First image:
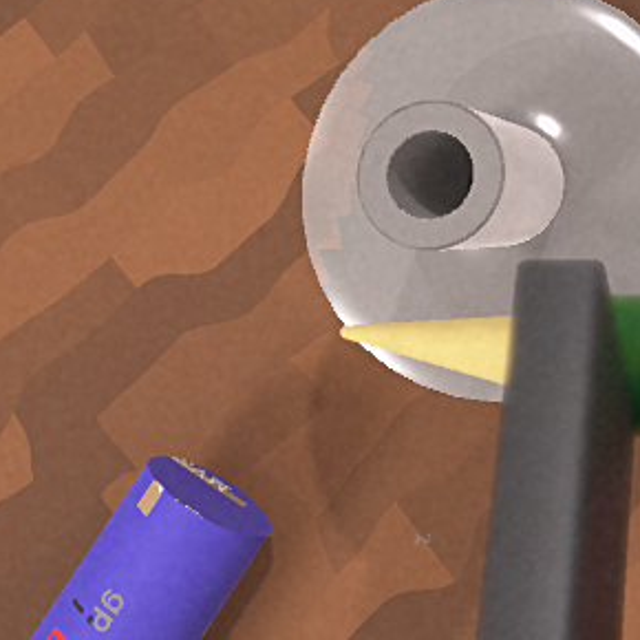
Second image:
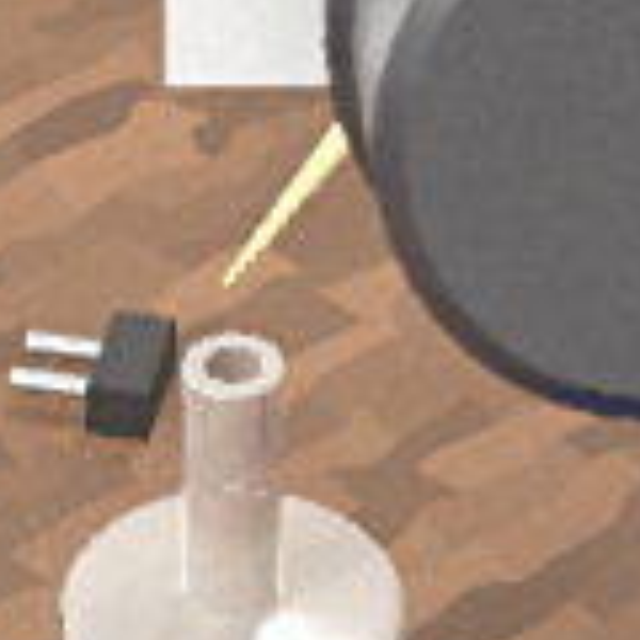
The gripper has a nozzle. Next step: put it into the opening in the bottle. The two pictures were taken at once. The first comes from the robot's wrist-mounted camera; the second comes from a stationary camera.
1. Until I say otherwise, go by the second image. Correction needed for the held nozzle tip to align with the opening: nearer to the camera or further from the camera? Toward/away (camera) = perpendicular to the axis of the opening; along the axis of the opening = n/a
Further

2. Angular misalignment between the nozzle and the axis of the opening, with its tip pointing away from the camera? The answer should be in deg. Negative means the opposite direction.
-1

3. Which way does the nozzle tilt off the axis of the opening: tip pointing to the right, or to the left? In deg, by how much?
Left, 33°
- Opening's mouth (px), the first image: (430, 174)
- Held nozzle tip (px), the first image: (346, 331)
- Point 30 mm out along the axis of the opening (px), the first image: (360, 164)
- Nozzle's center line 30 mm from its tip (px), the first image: (474, 346)
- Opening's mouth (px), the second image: (233, 364)
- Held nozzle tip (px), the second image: (226, 283)
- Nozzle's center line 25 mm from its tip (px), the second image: (319, 168)
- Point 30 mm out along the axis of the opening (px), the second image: (233, 212)
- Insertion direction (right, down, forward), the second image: [-0.01, 0.79, 0.61]
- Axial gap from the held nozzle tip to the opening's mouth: 2.8 cm
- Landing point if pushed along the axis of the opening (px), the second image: (226, 425)
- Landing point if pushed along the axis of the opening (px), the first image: (414, 315)
